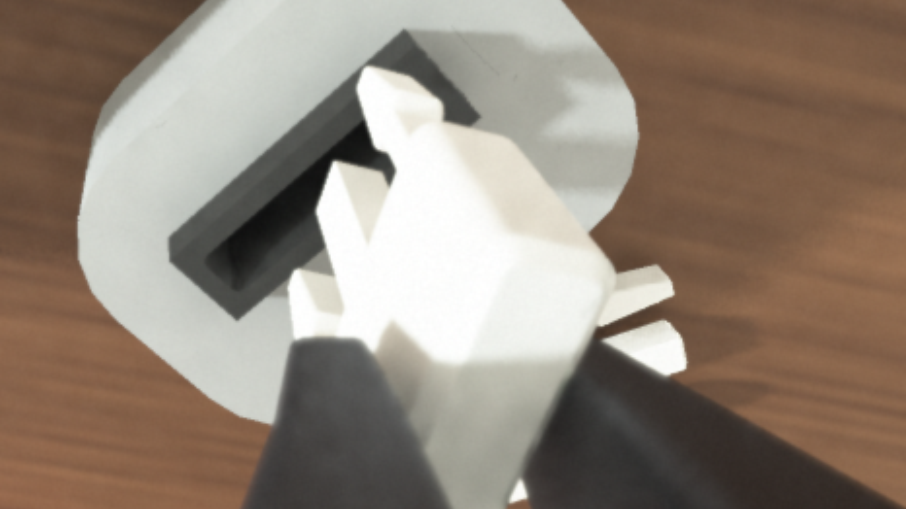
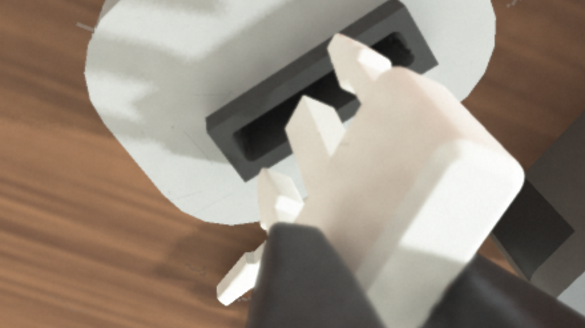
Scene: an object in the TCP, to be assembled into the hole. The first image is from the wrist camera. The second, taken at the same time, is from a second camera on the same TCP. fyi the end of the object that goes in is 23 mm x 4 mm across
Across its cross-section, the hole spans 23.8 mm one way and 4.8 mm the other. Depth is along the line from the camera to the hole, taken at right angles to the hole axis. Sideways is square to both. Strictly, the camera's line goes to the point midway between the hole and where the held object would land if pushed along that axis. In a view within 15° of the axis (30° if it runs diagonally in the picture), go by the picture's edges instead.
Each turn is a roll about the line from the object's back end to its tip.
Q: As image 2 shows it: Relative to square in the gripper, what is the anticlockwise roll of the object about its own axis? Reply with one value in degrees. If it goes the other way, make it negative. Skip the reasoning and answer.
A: -13

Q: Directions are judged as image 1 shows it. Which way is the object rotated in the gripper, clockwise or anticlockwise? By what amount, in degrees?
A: 13 degrees clockwise

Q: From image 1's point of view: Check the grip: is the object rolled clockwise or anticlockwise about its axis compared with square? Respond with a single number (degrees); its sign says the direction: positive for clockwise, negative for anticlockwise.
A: 13

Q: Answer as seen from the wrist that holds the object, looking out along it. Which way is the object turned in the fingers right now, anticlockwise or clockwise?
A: Clockwise
